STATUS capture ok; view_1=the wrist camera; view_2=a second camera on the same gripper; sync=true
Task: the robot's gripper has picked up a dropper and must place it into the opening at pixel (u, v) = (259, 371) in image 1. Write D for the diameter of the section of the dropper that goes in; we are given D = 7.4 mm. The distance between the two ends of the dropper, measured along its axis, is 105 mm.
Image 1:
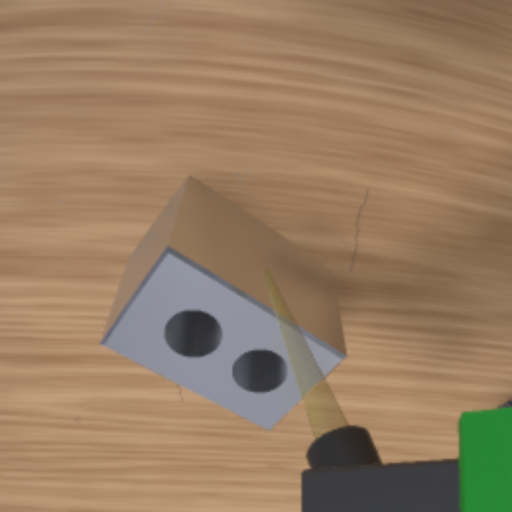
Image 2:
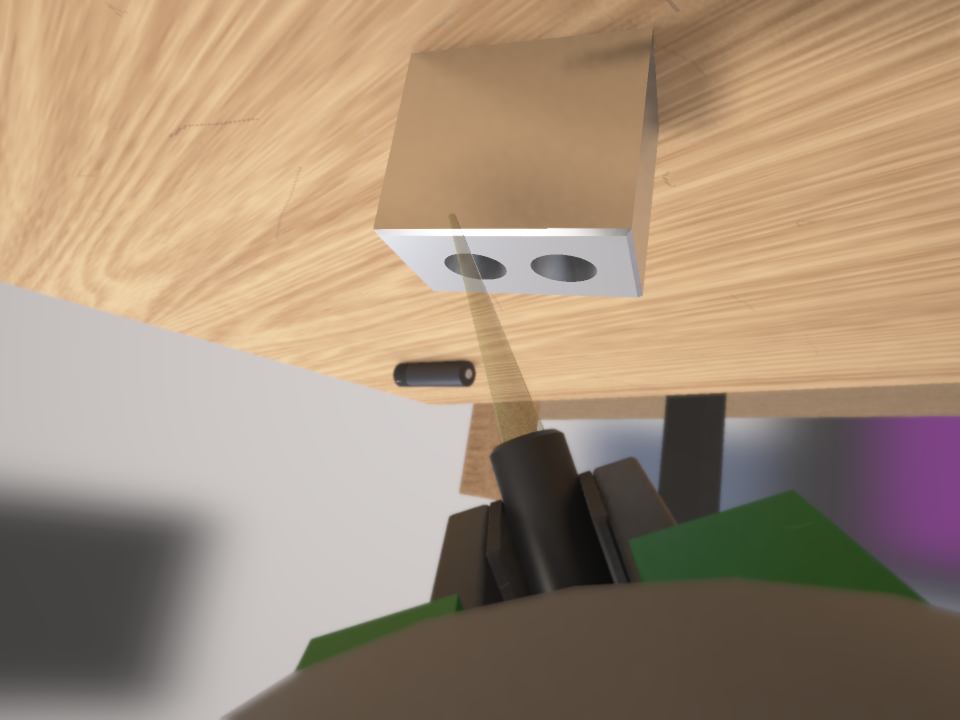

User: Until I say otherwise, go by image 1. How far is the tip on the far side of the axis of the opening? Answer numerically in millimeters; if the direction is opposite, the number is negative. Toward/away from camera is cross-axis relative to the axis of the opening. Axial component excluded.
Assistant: -29.7
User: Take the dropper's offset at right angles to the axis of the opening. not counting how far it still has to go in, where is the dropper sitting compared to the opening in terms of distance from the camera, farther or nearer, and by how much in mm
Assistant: nearer, 29.7 mm
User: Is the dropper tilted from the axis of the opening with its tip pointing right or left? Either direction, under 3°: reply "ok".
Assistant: Left
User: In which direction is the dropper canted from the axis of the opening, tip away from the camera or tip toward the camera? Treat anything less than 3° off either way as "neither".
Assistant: Toward
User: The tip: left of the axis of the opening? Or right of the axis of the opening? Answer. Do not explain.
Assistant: Right
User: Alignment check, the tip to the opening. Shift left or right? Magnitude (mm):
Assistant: Left, 1.4 mm
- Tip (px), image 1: [265, 271]
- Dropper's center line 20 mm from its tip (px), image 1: [294, 340]
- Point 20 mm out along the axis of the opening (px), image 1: [260, 426]
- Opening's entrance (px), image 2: [563, 268]
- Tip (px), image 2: [451, 215]
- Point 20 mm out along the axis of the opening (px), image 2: [551, 357]
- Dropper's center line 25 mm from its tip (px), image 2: [490, 335]
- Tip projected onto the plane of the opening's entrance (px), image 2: [452, 213]
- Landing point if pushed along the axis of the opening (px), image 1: [265, 270]
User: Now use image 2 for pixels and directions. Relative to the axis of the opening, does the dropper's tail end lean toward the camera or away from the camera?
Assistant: Toward
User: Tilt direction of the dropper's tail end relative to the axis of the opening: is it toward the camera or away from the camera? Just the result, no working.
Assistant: Toward
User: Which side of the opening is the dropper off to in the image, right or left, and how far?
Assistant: Left, 23.9 mm
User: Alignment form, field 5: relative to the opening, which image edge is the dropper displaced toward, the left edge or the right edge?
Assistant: Left edge
